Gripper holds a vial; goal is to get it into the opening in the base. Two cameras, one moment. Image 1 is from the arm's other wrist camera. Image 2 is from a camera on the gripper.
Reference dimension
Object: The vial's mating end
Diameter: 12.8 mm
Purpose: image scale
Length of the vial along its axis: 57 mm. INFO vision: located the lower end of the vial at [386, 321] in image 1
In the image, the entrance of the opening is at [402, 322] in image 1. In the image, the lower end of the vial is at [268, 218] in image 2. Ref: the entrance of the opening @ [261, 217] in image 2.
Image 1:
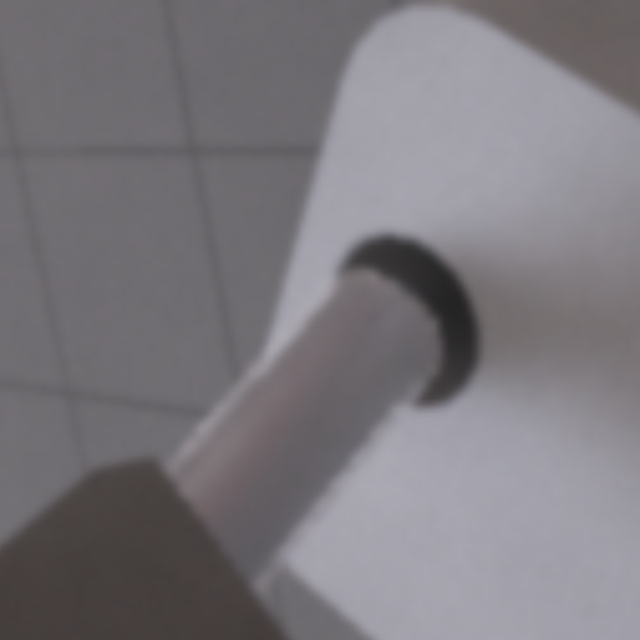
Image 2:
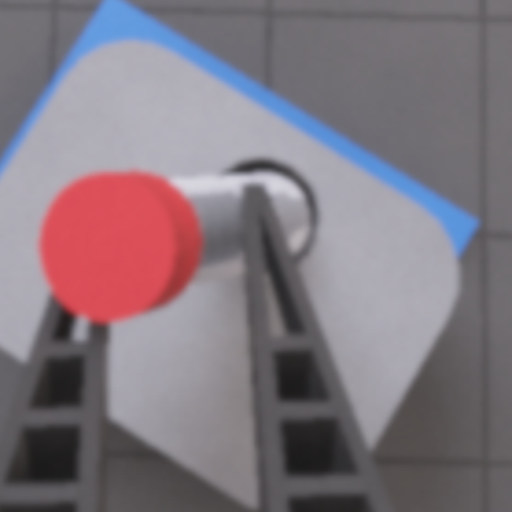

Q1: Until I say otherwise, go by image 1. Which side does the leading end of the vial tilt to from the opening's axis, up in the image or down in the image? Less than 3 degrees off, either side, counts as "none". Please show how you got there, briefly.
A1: Leading end at [386, 321]
20 mm back along its center line: [265, 467]
If it were straight, that would be at [236, 394]
The difference has a component of 78.7 px down in the image
At about 11.69 px/mm, that's 78.7 / 11.69 = 6.7 mm
Its back end leans asin(6.7 / 20) = 20° that way, so its leading end points up in the image
So: up
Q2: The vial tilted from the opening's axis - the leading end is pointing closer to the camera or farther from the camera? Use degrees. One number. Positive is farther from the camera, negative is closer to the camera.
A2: -7
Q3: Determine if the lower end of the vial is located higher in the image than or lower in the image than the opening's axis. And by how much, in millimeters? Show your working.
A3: Leading end at [386, 321], opening at [402, 322]
Gap along the axis ≈ 2.2 mm
Pushed straight in, it lands at [401, 313]
Its miss has a component of 8.8 px up in the image
Scale that way ≈ 10.82 px/mm
Offset = 8.8 / 10.82 = 0.8 mm
So: 0.8 mm higher
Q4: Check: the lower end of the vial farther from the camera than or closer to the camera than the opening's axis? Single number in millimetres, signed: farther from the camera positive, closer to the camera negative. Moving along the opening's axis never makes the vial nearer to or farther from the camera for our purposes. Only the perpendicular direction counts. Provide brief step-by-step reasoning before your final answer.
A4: Leading end at [386, 321], opening at [402, 322]
Gap along the axis ≈ 2.2 mm
Pushed straight in, it lands at [401, 313]
Its miss has a component of 2.9 px closer to the camera
Scale that way ≈ 7.82 px/mm
Offset = 2.9 / 7.82 = 0.4 mm
So: -0.4
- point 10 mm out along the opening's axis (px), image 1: [332, 357]
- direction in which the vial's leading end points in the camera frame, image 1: [0.59, -0.65, 0.49]
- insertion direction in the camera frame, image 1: [0.72, -0.33, 0.61]
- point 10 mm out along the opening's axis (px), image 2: [265, 220]
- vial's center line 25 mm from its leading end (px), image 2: [210, 228]
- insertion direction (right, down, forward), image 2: [-0.02, 0.15, 0.99]
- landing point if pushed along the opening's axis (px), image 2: [267, 217]
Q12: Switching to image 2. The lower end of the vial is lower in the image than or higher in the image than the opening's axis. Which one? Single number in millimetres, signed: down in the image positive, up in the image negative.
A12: 0.0
